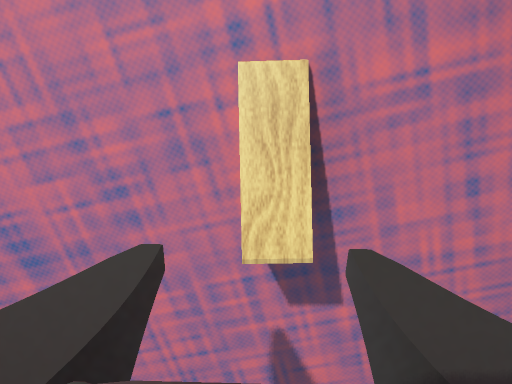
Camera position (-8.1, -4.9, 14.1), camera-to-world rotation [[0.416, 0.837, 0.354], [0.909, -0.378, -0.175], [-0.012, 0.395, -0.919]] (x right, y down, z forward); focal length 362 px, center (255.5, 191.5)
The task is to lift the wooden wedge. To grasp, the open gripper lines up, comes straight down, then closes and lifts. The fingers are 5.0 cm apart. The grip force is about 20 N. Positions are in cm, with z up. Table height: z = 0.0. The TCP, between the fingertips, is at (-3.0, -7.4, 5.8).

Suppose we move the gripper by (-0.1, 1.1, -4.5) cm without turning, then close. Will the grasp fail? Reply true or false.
false
